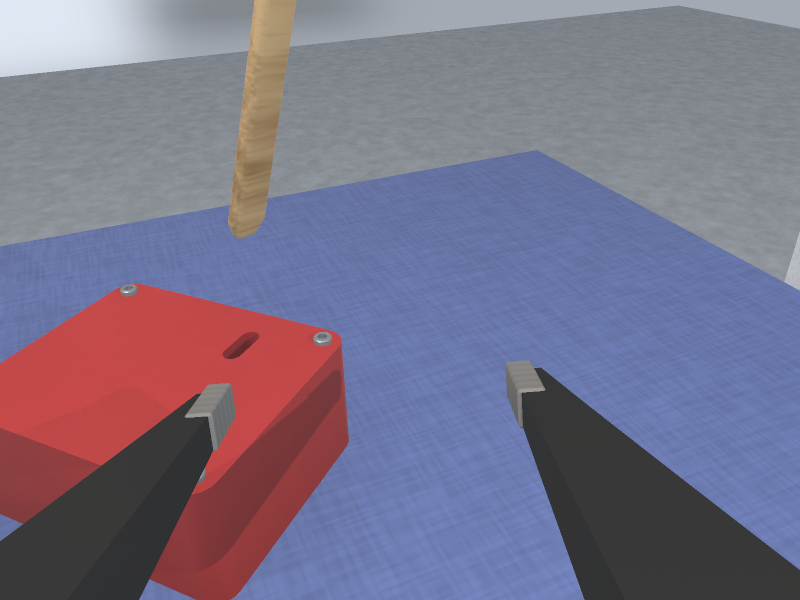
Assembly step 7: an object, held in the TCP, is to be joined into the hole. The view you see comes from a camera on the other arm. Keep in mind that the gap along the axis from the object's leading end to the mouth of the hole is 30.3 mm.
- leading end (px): (244, 234)
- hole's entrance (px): (241, 345)
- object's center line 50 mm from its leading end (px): (270, 39)
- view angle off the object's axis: 65°
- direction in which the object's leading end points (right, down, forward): [-0.22, 0.85, 0.47]
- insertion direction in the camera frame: [0.02, 0.86, 0.52]
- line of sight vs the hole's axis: 56°
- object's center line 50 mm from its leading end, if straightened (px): (215, 34)
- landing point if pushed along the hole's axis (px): (258, 329)
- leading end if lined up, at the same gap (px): (225, 247)

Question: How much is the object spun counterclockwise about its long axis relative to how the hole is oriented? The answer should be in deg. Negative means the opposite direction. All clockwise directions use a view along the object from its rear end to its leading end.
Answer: -4

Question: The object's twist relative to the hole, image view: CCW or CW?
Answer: CW

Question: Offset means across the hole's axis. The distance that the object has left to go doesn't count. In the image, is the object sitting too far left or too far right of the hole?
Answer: Right

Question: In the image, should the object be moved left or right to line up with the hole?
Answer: Left

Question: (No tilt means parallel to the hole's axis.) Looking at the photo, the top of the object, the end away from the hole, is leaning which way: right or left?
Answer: right

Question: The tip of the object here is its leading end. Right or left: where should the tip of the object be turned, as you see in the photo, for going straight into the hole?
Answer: right

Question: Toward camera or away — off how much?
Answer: 6.4 mm away from the camera.
